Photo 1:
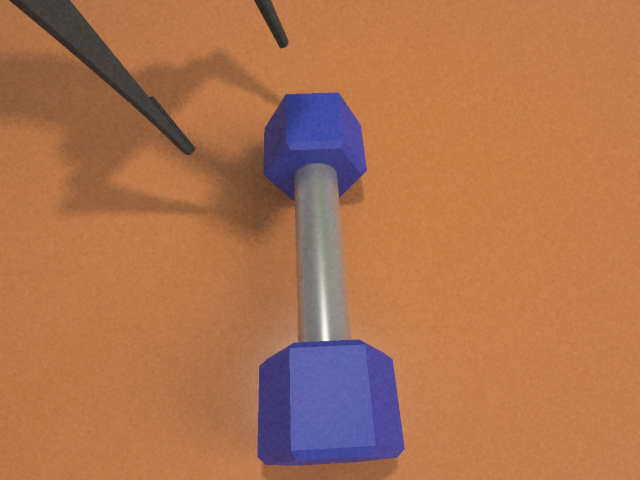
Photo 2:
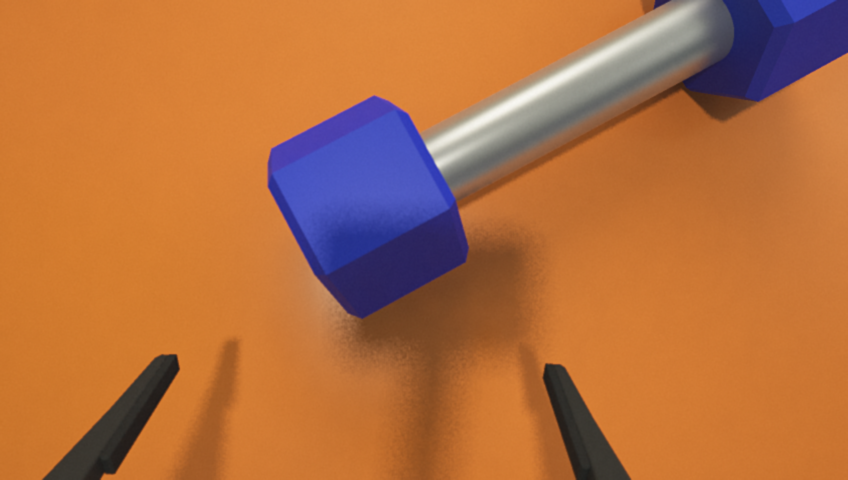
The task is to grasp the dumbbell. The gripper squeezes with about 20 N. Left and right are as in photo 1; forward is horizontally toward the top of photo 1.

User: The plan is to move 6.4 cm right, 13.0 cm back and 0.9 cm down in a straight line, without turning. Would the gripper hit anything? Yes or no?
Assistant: Yes
